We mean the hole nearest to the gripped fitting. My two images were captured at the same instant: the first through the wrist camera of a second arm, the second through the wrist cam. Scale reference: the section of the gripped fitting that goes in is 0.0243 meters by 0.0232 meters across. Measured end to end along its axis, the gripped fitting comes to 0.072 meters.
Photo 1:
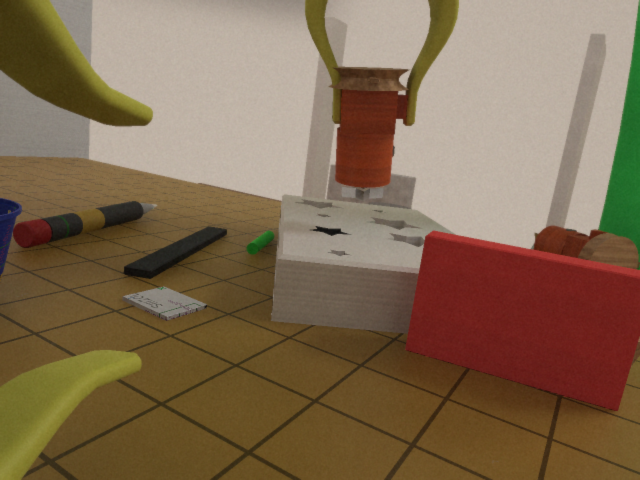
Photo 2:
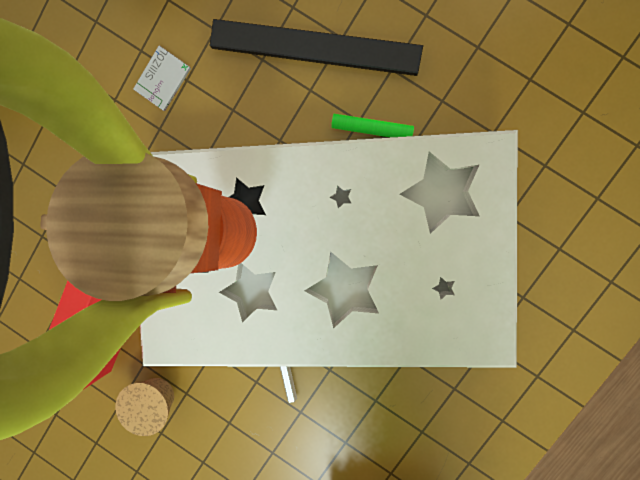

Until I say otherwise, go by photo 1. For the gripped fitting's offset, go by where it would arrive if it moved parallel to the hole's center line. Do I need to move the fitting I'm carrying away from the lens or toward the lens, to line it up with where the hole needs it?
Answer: I need to move it toward the lens.
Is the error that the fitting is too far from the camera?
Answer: Yes
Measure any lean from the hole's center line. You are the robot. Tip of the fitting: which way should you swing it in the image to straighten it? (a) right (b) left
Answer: b
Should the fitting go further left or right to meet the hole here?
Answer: left
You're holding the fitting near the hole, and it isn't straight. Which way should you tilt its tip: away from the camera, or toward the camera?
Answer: toward
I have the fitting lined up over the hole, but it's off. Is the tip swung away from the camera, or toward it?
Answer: Away from the camera.
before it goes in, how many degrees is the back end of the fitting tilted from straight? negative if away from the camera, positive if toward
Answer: +8.9°
